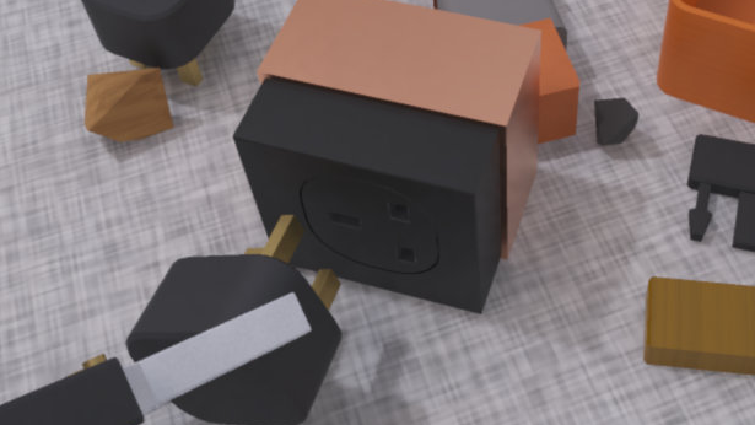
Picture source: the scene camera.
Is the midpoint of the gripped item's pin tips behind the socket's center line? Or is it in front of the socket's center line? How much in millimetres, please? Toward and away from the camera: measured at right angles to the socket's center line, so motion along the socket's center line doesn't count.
behind, 7.2 mm
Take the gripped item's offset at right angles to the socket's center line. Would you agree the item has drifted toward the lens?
No
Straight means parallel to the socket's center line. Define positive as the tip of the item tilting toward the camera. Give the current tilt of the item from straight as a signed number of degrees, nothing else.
-7
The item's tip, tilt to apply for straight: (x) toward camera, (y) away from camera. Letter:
x
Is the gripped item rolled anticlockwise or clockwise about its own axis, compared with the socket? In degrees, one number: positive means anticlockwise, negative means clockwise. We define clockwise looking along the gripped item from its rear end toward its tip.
22
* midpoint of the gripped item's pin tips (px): [284, 250]
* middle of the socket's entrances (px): [369, 227]
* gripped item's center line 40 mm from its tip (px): [220, 372]
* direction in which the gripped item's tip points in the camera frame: [0.27, -0.69, 0.67]
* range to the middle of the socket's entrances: 29.3 cm
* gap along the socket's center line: 13.4 mm
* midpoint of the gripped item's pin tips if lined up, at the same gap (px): [352, 267]
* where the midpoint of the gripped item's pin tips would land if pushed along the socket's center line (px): [303, 211]
